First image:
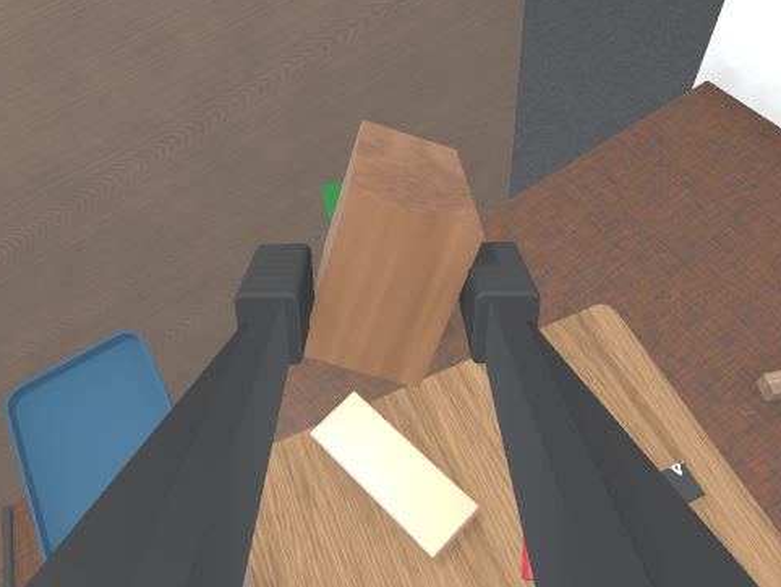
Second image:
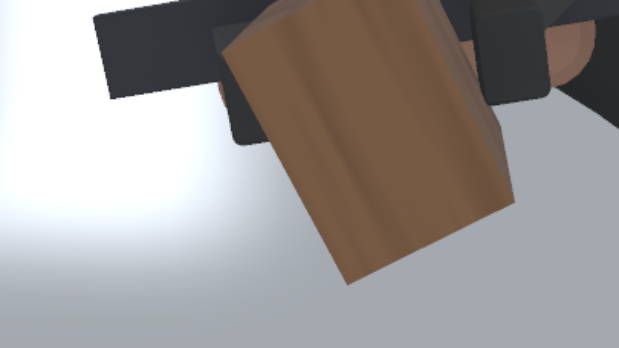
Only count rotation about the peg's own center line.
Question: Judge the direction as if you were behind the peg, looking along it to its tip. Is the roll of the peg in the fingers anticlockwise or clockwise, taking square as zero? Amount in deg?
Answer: clockwise, 18.3°
